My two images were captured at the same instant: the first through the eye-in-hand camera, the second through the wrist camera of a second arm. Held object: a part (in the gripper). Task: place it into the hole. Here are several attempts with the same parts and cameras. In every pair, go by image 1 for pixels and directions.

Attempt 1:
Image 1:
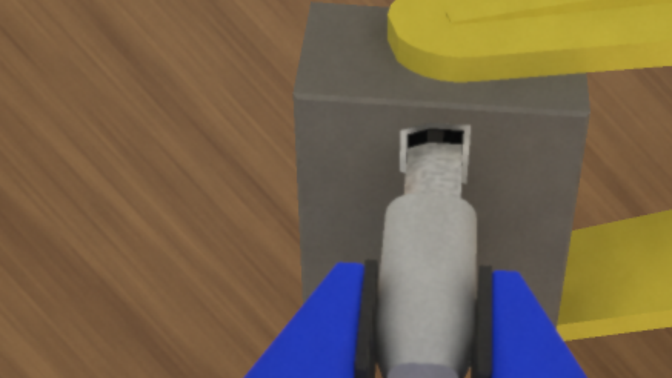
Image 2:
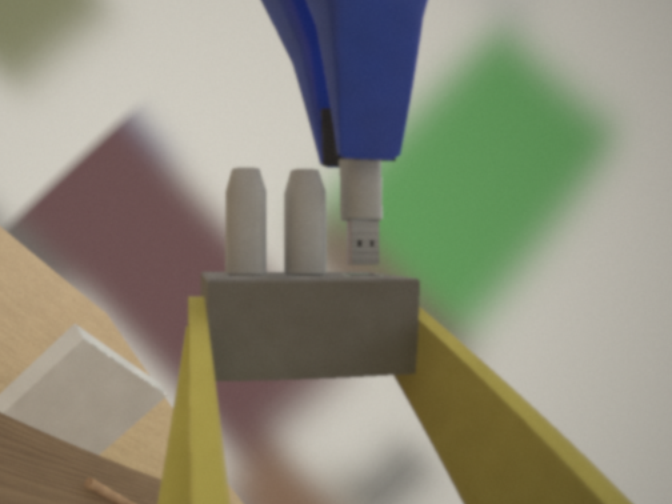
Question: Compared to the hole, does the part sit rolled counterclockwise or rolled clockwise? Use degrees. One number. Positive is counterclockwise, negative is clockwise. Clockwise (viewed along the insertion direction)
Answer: 0
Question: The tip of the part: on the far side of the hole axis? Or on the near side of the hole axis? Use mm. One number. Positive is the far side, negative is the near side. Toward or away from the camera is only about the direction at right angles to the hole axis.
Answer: 0.0
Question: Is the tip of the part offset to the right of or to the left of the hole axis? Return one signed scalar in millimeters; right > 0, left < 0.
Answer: 0.0
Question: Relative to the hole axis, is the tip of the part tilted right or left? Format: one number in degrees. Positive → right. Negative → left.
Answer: 0
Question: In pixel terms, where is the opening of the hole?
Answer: [434, 152]
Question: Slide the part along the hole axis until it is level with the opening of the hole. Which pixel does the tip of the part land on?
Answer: [434, 152]

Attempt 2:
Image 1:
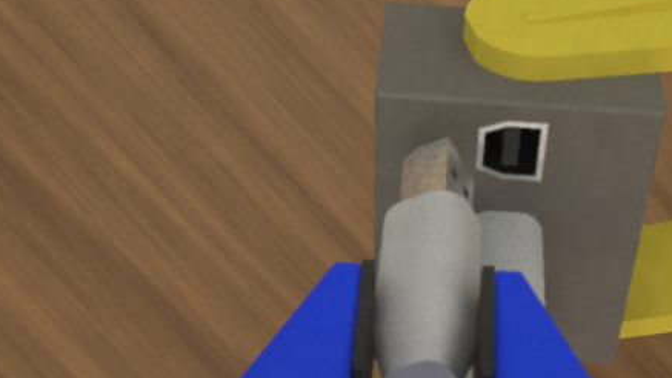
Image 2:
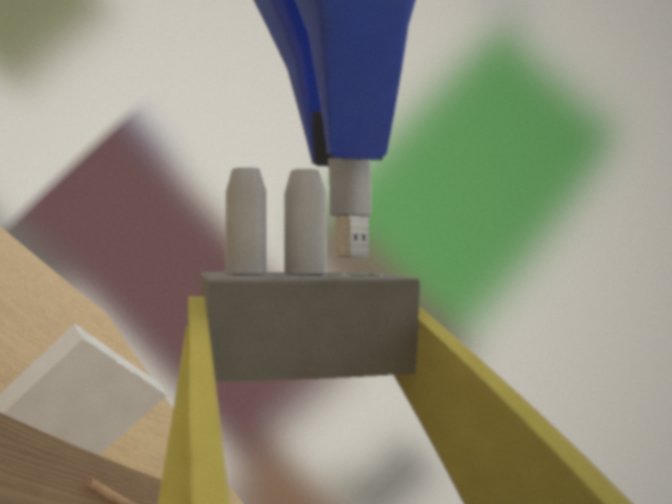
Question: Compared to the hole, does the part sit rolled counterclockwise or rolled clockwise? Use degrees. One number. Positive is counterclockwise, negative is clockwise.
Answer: +29
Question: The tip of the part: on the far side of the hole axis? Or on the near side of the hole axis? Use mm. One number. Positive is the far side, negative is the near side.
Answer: -0.7
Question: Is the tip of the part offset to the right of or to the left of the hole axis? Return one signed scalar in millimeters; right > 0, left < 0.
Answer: -10.2
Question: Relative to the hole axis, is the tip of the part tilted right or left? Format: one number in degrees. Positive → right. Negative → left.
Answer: 0
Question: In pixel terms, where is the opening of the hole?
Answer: [511, 150]
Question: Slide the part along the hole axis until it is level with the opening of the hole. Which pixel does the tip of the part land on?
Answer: [438, 144]

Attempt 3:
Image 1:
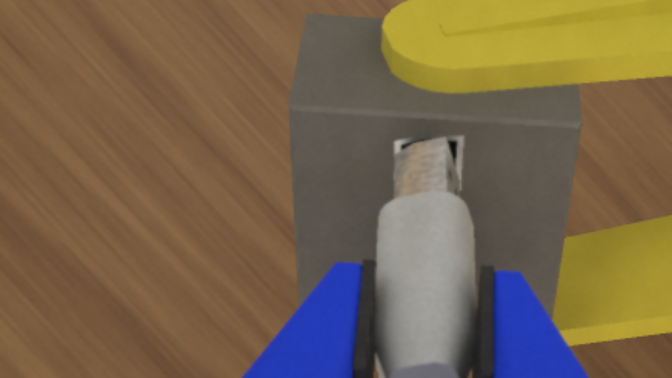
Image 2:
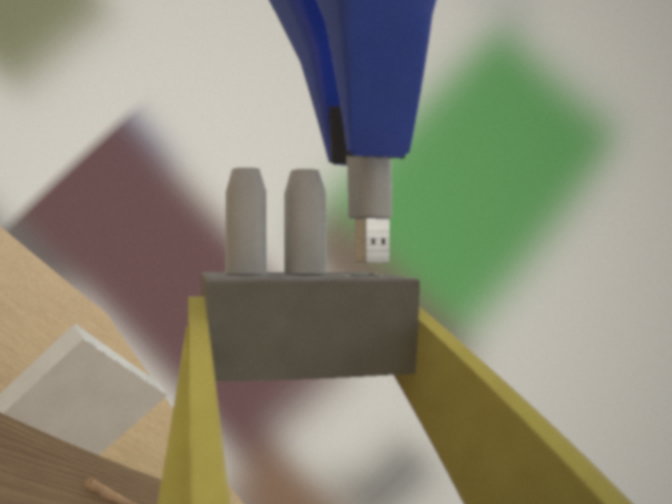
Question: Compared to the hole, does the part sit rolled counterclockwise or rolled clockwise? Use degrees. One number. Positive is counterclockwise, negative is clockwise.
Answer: +17
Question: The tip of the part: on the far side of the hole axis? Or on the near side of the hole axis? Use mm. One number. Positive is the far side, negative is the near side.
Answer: -2.7
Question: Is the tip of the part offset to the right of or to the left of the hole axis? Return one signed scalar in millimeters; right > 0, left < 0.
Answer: -0.2
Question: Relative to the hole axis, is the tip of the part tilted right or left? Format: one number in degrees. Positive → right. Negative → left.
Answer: -2
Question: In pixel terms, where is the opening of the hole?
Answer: [428, 163]
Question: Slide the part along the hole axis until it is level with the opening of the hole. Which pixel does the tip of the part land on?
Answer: [427, 147]

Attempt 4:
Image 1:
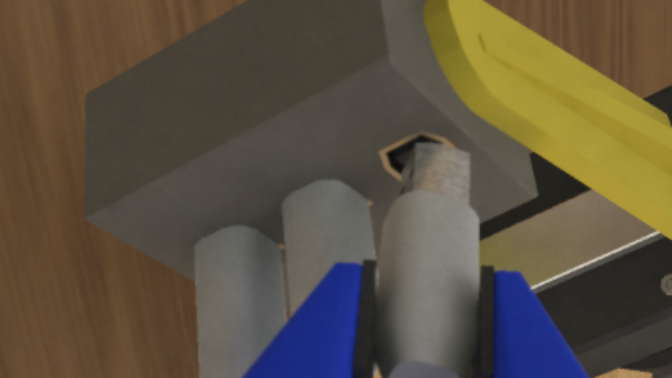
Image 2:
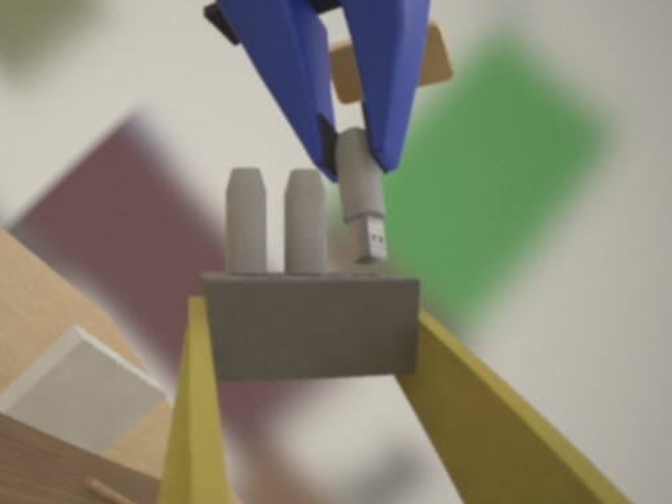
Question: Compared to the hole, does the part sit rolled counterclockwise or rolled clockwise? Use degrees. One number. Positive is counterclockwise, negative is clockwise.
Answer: +35
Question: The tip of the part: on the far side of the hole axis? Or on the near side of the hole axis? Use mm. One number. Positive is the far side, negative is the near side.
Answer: -2.3
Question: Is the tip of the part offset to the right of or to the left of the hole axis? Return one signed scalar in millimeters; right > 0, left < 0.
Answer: +1.9
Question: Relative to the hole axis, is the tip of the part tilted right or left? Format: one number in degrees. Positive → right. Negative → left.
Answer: +8
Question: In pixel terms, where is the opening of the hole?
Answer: [418, 156]
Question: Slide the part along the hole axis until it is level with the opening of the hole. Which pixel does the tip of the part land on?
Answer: [430, 144]

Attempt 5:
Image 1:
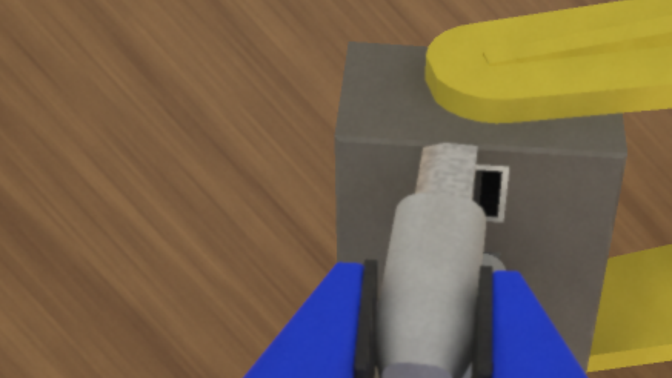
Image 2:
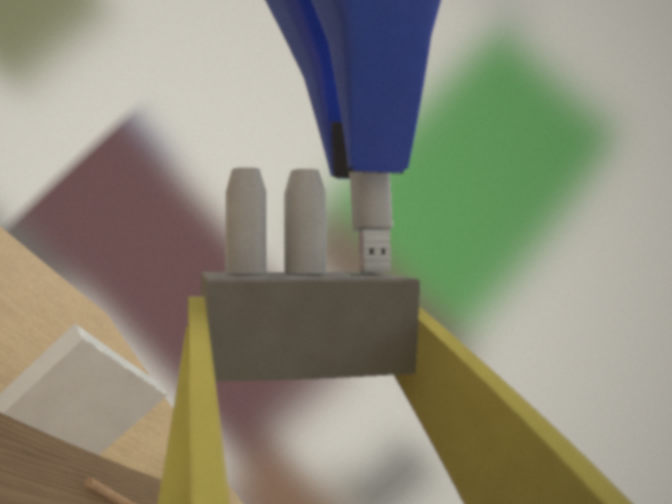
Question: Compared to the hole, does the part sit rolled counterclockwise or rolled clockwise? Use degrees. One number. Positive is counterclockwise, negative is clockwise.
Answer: 0
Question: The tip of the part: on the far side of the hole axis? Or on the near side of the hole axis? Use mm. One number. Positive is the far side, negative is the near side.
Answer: -5.1
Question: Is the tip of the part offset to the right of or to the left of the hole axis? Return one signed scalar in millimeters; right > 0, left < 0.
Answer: -3.3
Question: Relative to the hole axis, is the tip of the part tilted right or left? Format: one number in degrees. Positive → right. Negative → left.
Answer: +4
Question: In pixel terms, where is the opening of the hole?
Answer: [472, 192]
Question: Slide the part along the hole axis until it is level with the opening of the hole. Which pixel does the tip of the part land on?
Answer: [449, 163]

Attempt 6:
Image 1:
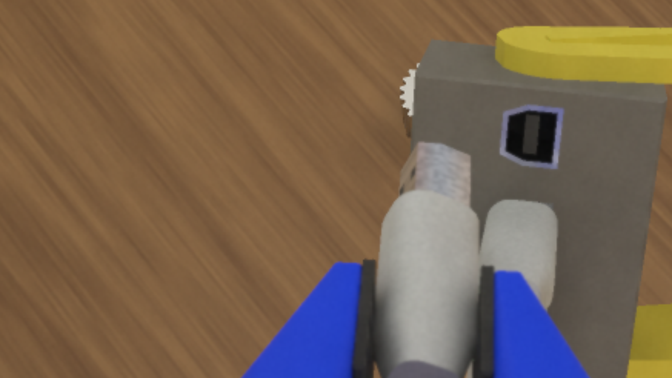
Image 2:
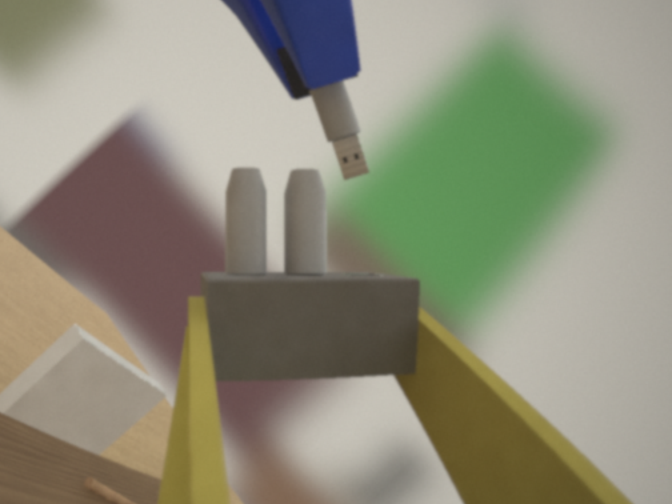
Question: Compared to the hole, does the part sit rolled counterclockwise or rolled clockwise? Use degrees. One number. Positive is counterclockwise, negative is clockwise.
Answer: -24
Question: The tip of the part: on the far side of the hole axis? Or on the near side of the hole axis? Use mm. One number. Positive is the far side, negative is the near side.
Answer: -1.6
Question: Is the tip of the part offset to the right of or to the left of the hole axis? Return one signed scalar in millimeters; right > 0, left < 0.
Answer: -12.9
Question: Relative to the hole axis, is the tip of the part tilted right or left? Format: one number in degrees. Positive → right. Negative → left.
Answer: -8
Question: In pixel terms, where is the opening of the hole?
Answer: [530, 136]
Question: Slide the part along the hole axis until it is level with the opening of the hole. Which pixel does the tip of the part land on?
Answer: [454, 106]
